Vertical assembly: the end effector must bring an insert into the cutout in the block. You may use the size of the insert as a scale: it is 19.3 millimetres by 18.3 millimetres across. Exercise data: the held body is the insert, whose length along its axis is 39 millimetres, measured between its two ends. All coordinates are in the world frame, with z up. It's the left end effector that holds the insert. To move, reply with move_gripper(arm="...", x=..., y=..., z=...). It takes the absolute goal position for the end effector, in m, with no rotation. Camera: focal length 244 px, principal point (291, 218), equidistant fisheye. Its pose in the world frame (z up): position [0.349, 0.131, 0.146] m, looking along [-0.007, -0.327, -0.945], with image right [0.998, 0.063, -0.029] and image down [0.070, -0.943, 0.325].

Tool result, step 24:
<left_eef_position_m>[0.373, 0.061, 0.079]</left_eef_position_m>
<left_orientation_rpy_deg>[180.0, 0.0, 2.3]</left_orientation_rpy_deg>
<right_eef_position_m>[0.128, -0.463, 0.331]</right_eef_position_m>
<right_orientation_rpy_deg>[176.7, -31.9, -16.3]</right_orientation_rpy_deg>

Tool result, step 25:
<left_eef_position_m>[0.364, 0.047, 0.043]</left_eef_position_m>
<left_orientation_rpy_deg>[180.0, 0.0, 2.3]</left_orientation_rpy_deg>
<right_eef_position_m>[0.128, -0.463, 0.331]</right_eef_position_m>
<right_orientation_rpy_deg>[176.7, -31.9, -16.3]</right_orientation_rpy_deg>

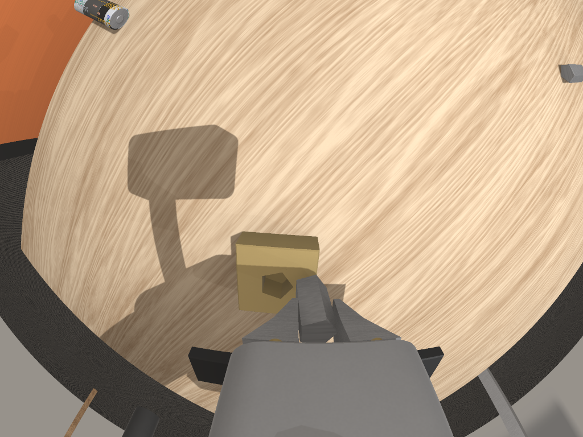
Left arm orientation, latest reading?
[180.0, 0.0, 2.3]
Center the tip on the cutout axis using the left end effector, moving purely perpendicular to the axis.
move_gripper(arm="left", x=0.344, y=0.043, z=0.043)
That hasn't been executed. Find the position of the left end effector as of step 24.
[0.373, 0.061, 0.079]
